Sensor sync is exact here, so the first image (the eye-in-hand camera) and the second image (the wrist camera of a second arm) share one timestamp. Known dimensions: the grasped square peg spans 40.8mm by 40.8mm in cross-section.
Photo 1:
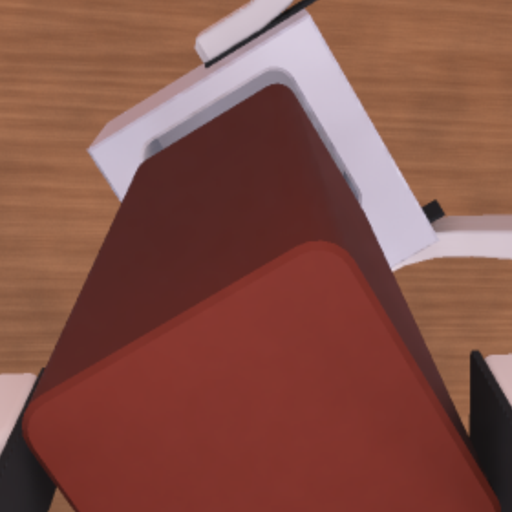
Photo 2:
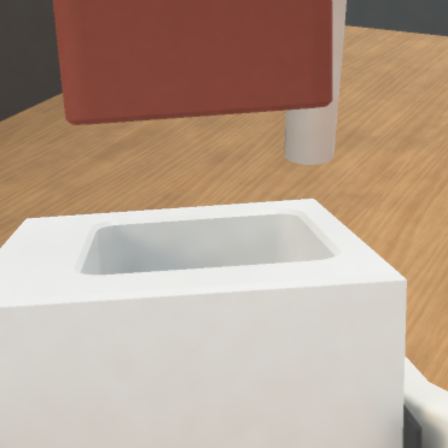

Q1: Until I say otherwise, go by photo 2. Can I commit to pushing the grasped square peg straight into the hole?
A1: Yes. It's lined up and straight, so guide it straight in.
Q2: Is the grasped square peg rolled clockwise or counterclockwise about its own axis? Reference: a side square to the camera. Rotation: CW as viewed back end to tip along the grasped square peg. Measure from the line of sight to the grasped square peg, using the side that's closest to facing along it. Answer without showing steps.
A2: counterclockwise
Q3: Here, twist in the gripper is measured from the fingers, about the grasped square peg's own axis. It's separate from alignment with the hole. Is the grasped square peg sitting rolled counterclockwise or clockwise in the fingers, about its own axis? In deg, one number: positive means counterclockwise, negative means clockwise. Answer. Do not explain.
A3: +29
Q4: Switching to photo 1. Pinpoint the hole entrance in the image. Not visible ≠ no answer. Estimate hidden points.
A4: (251, 179)
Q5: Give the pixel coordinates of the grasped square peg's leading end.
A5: (252, 199)
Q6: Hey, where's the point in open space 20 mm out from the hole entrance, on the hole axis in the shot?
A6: (252, 196)
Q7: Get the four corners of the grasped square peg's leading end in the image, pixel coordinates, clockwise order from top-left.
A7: (133, 171), (282, 80), (369, 227), (223, 312)
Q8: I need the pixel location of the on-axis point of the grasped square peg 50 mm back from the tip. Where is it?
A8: (255, 258)
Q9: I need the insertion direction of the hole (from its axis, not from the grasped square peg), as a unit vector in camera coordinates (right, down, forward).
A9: [0.00, -0.28, 0.96]
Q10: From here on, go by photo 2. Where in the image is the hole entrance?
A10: (201, 237)
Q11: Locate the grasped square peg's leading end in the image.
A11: (194, 108)
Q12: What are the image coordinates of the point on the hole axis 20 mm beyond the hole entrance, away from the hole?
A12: (195, 125)
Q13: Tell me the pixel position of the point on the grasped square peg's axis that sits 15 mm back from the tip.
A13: (188, 17)
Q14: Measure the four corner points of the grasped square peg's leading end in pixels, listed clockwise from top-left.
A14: (68, 126), (91, 110), (288, 96), (332, 106)
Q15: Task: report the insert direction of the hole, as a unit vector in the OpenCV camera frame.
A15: [0.07, 0.96, 0.29]
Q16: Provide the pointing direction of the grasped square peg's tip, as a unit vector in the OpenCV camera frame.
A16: [0.07, 0.95, 0.29]
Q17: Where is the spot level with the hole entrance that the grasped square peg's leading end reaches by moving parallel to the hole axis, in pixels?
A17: (201, 237)
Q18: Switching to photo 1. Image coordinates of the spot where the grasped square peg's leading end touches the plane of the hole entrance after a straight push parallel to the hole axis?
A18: (251, 179)
